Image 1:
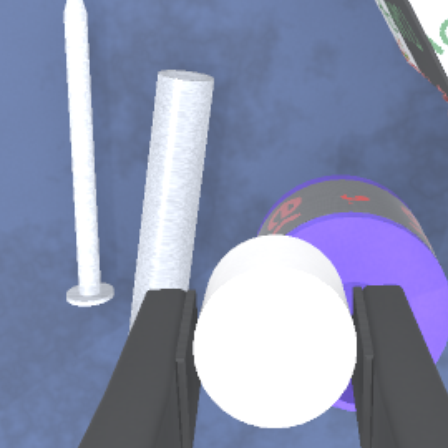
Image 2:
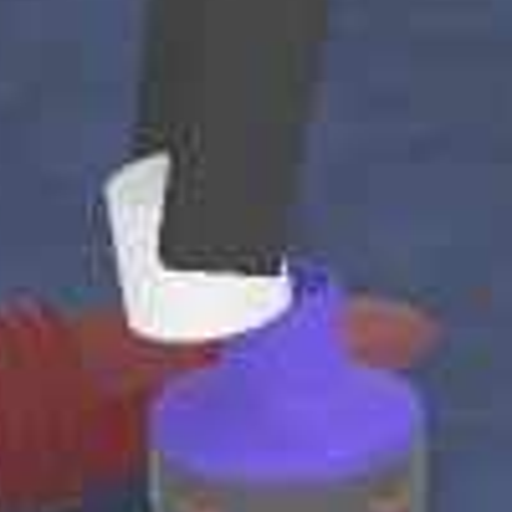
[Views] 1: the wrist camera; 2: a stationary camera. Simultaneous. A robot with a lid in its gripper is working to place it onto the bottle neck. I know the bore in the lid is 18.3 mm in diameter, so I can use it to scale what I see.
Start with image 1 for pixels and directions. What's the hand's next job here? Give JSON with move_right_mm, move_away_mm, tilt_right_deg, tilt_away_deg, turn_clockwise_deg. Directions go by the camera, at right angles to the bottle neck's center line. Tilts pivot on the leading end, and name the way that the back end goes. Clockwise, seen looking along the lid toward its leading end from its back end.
{"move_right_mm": 12.9, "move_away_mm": 13.7, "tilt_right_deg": -1, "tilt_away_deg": 7, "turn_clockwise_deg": 0}
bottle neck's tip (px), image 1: (361, 366)
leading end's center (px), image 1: (275, 303)
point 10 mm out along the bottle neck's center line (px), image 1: (368, 399)
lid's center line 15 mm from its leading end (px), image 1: (275, 336)
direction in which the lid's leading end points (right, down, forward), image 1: [-0.01, -0.05, 1.00]
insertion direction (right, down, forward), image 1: [-0.01, -0.17, 0.99]
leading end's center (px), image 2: (209, 308)
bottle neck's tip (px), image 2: (282, 281)
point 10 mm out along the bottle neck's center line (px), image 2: (281, 214)
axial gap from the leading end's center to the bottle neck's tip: 2.3 mm
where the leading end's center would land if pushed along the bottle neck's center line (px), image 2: (210, 324)
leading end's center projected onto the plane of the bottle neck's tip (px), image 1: (275, 297)
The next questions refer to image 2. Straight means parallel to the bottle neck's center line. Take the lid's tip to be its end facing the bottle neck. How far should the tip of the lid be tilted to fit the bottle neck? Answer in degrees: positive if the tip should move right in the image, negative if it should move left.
-6.9°
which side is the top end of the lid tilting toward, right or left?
left
